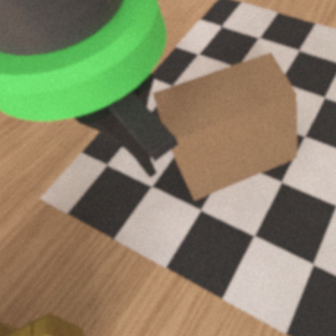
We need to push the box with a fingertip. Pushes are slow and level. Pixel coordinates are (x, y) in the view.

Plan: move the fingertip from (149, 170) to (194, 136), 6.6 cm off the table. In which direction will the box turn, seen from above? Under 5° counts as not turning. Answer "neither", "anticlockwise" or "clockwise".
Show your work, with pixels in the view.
In the view, it goes mostly right.
The center of mass is at (231, 128). Projected to the push's height, it's at (227, 109).
The push's line passes through the center of mass.
Pushing right, through the center of mass, slides it with almost no turn.
Answer: neither
